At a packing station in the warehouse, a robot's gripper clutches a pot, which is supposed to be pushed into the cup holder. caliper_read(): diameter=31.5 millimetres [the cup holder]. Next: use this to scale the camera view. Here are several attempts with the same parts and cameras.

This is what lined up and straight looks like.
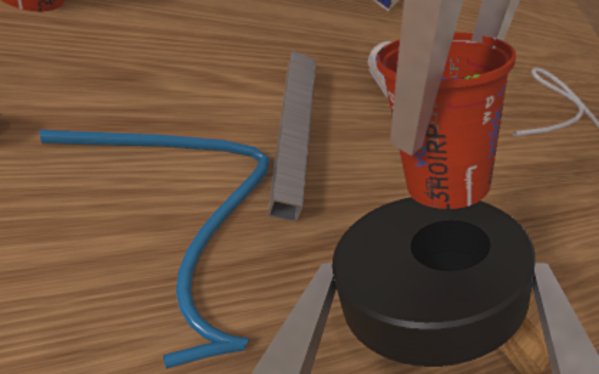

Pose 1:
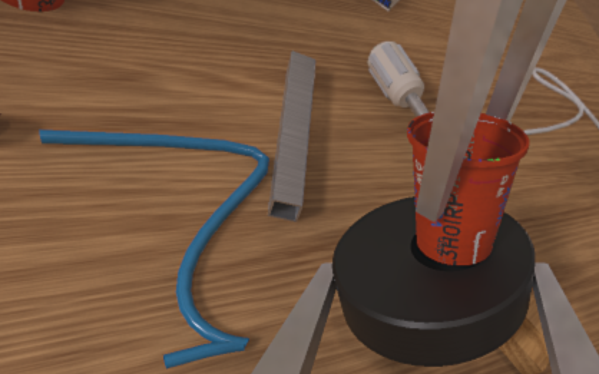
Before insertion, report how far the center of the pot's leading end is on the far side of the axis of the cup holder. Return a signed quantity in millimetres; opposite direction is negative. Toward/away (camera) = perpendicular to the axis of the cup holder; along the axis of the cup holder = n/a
-1
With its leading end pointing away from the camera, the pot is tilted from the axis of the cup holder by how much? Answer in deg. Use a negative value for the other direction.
-4
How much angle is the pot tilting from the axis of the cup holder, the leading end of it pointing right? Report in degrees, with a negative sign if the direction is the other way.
-7

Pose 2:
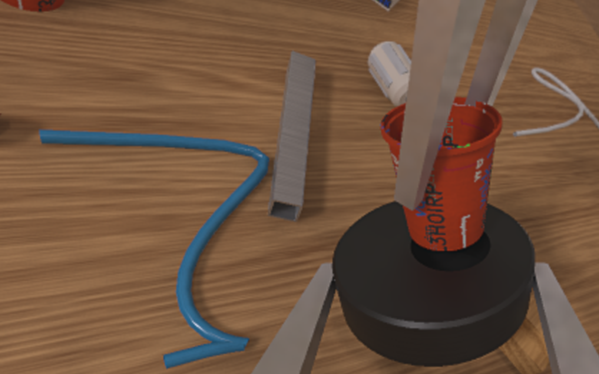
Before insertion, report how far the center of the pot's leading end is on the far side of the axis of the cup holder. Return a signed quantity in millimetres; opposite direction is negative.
5
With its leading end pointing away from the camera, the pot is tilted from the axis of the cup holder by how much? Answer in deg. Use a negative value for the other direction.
0
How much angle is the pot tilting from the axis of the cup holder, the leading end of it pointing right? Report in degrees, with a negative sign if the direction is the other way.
1

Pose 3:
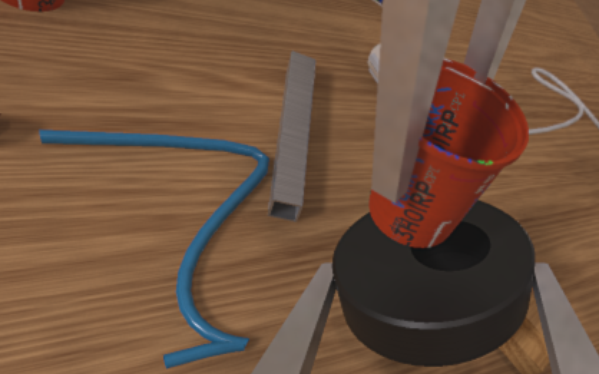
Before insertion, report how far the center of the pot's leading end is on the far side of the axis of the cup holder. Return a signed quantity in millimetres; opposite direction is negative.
-12
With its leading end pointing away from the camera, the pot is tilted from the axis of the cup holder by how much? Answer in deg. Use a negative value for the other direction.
14
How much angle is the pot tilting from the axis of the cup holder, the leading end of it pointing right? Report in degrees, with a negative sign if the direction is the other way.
-21

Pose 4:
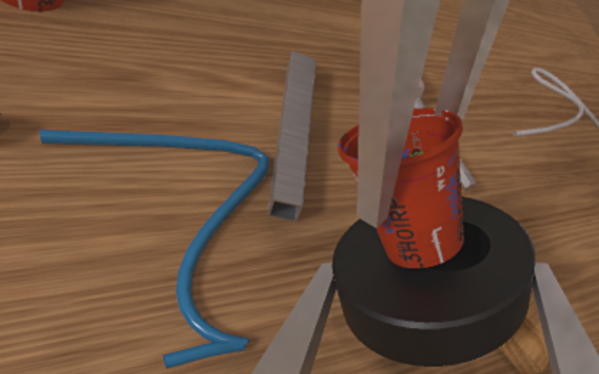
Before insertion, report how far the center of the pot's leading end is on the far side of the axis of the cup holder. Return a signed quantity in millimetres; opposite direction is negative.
-5
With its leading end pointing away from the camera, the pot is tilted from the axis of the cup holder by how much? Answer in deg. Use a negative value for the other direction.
-4
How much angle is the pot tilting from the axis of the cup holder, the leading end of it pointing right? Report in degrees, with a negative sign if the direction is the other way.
8

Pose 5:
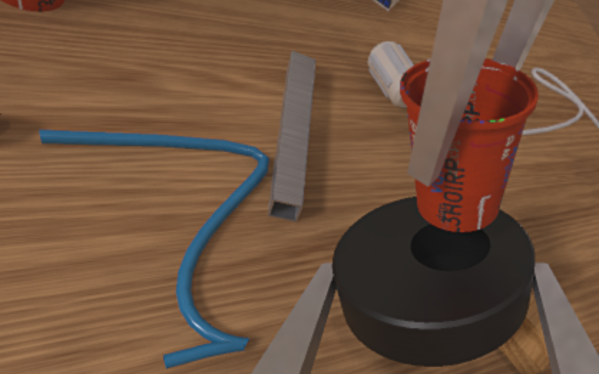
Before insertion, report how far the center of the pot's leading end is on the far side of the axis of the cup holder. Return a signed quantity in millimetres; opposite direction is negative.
-2
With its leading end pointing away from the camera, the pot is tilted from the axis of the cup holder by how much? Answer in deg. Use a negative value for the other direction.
5
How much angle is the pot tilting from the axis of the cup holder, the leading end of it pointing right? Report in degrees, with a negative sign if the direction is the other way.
-5

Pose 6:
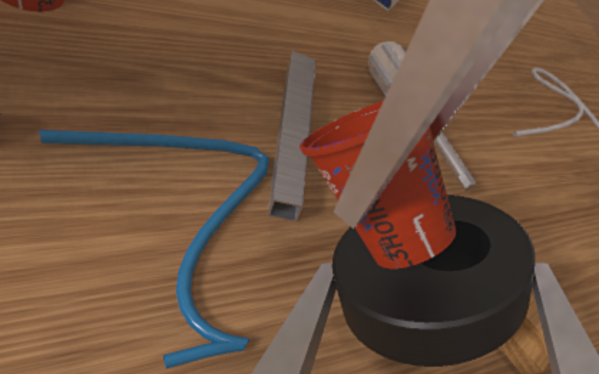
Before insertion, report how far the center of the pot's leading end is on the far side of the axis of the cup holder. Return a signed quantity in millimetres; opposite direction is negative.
-17
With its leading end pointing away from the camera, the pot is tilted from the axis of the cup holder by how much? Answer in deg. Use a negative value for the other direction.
-12
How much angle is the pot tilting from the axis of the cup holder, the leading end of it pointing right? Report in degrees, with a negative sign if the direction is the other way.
17

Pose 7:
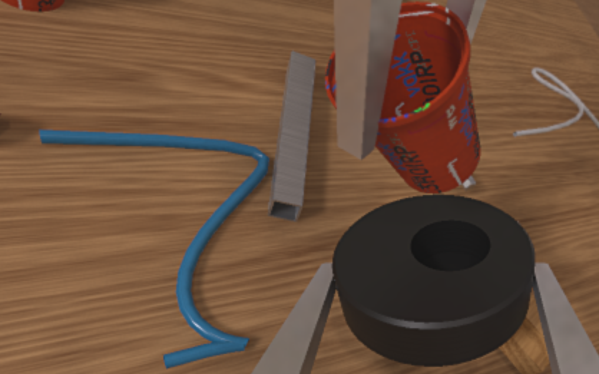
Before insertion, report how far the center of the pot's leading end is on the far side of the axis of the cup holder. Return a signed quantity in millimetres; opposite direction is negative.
5
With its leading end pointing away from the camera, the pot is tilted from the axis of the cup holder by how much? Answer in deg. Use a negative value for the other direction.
25
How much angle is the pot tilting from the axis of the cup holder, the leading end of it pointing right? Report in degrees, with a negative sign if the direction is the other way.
14
